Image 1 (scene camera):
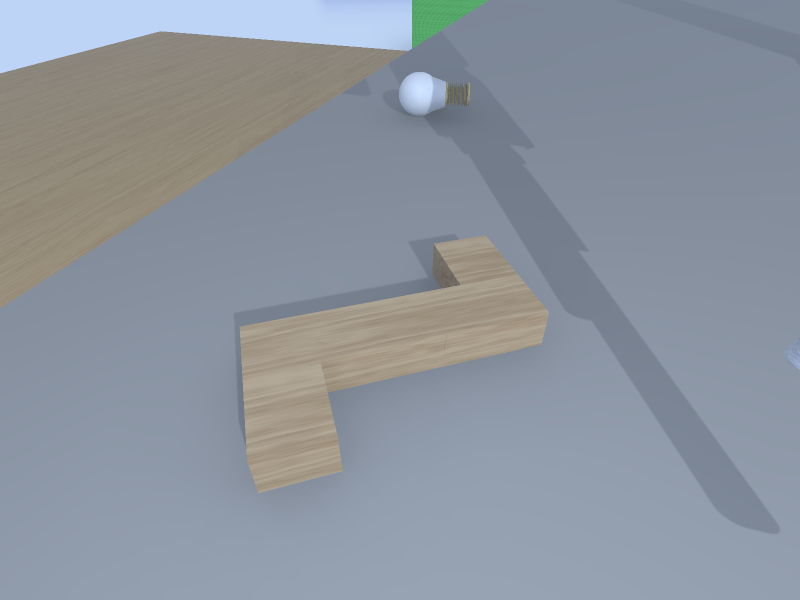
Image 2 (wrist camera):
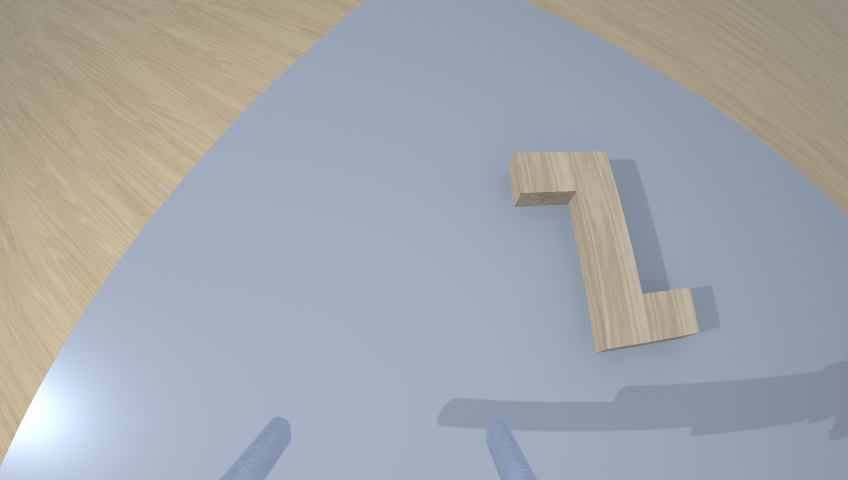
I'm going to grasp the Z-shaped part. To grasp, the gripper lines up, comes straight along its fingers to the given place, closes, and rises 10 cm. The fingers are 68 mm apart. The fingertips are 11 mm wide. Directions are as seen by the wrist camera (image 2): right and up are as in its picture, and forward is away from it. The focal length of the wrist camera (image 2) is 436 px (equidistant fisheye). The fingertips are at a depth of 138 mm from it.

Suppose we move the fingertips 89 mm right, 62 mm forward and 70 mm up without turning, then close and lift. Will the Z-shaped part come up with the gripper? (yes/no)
yes
